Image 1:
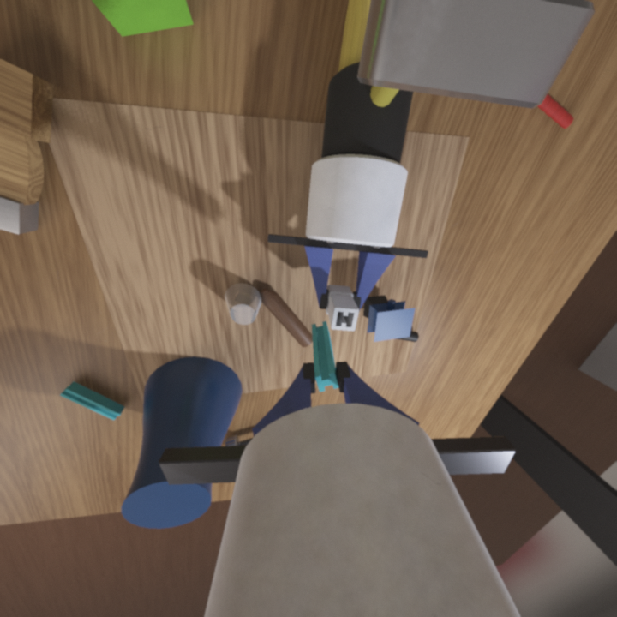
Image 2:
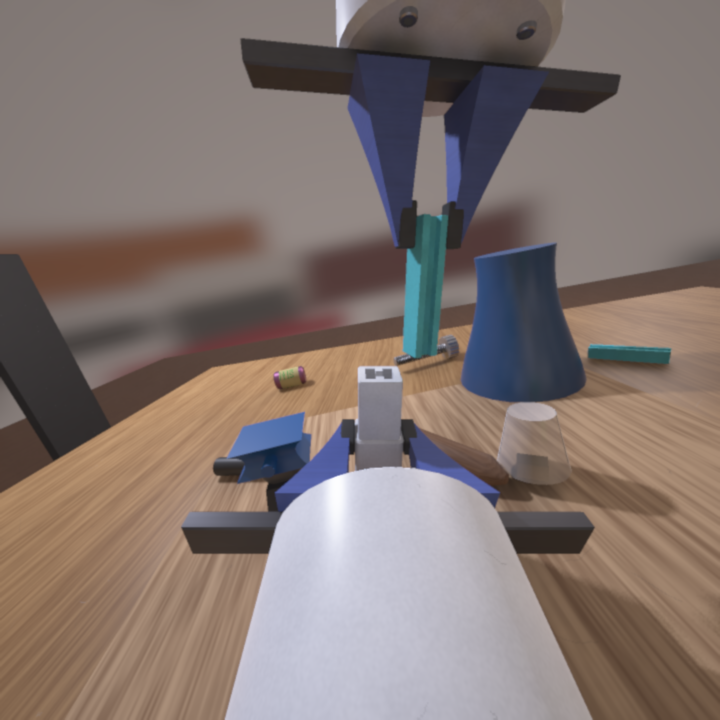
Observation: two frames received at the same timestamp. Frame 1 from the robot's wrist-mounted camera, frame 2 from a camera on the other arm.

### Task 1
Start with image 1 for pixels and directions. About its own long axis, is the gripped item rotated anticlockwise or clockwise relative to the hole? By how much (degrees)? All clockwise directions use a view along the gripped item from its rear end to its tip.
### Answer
anticlockwise, 21°
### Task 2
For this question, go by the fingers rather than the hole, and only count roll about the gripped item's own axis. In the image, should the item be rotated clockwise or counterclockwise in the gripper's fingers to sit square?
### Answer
clockwise
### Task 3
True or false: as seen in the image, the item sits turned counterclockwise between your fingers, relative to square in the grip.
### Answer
True
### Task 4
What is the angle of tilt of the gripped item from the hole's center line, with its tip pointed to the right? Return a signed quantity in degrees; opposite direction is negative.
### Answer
0
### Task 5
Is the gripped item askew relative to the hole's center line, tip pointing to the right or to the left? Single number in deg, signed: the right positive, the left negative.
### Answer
0
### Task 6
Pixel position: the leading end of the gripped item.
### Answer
(320, 328)
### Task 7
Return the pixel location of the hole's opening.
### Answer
(344, 319)
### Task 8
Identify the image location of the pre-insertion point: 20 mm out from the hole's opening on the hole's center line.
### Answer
(349, 333)
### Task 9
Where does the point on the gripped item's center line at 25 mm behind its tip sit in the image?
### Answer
(323, 348)
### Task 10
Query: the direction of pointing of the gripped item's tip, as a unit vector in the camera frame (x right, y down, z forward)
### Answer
[-0.02, -0.44, 0.90]
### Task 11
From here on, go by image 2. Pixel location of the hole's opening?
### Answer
(379, 373)
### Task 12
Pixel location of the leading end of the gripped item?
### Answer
(419, 353)
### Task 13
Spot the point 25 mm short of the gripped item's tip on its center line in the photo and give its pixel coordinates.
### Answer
(422, 296)
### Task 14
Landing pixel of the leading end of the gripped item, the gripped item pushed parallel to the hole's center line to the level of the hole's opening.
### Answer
(418, 369)
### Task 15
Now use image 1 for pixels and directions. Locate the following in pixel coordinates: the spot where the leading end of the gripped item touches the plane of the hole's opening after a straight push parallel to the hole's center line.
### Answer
(320, 324)
